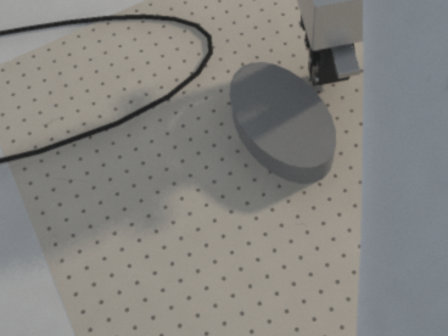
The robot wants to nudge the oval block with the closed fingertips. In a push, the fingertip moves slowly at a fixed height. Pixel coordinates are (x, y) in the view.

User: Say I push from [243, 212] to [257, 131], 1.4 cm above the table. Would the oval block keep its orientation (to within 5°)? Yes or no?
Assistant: No
